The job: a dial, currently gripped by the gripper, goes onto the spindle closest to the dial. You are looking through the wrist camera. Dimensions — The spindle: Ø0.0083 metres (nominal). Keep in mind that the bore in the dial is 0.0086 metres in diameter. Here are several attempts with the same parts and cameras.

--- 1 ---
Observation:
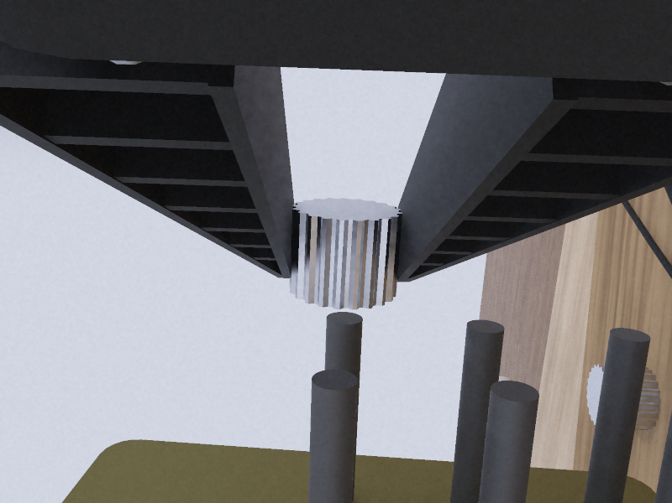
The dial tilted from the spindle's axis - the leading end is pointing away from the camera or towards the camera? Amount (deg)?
1° away
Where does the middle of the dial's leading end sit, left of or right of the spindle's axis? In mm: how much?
0.7 mm left

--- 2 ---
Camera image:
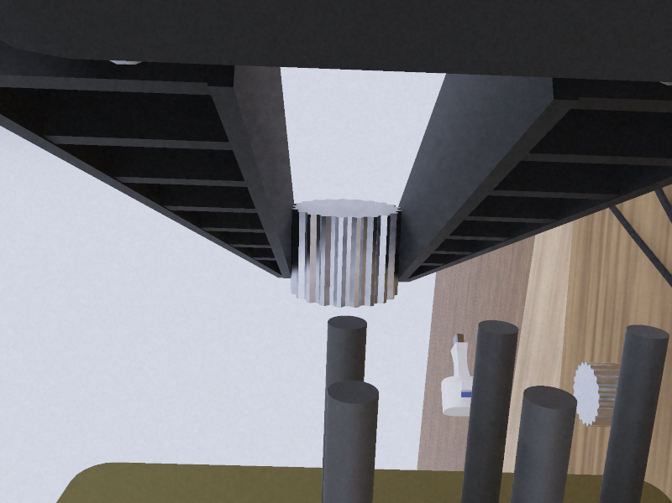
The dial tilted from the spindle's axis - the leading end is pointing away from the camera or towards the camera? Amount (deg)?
0°
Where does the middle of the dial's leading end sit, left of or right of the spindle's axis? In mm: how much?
1.0 mm left

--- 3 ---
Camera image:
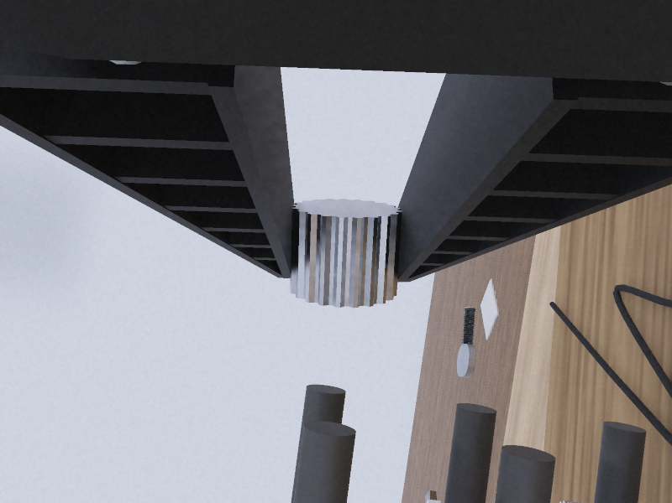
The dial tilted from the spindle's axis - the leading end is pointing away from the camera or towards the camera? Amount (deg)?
16° away
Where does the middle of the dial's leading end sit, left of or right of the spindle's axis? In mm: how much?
0.8 mm right

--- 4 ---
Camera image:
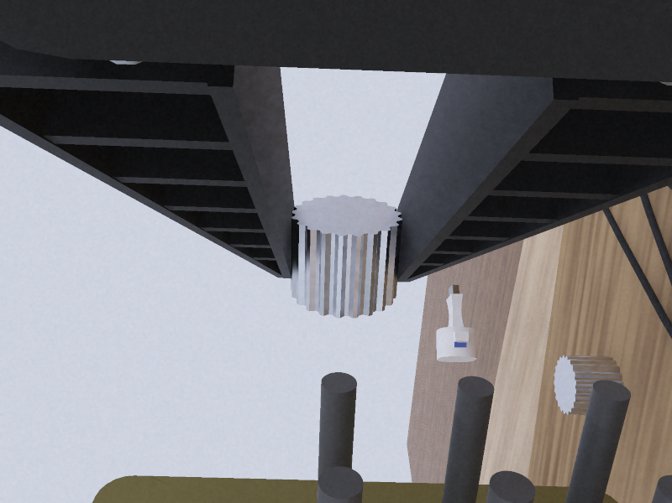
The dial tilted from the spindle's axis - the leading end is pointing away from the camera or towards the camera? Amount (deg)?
2° away
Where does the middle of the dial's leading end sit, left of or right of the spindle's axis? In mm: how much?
0.0 mm

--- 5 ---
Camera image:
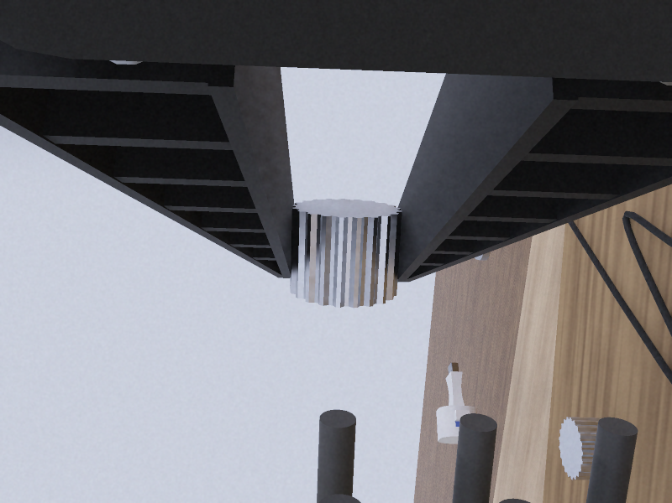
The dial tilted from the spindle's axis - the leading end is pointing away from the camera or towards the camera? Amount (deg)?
0°
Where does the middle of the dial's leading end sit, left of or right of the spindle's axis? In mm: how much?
0.0 mm

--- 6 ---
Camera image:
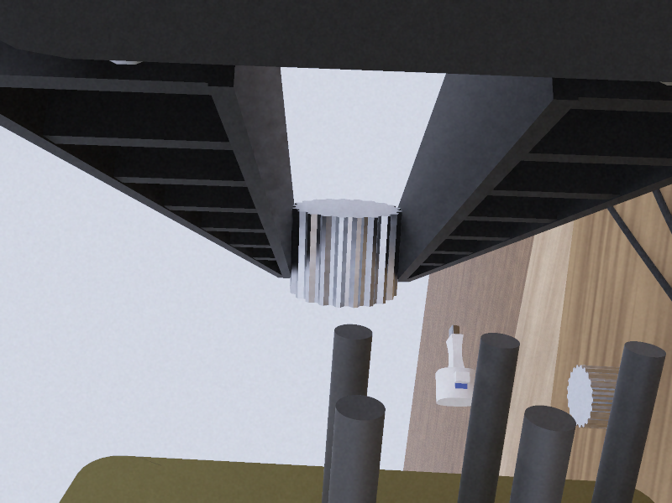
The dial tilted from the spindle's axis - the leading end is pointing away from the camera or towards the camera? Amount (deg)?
2° towards
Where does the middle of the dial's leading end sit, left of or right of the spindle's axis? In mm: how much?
2.9 mm left

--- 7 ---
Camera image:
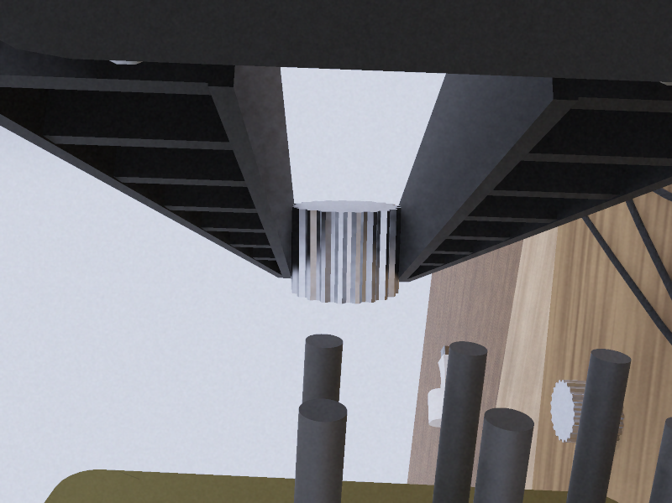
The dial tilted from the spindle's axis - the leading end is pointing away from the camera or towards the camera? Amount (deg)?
3° towards
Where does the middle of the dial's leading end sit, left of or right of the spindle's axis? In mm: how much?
3.7 mm right

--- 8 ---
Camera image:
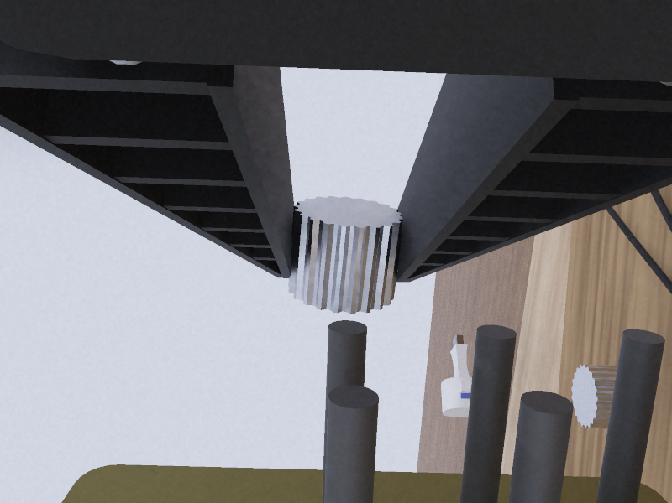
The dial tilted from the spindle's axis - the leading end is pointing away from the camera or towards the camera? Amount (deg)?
5° away
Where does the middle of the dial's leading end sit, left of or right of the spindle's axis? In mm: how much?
1.8 mm left
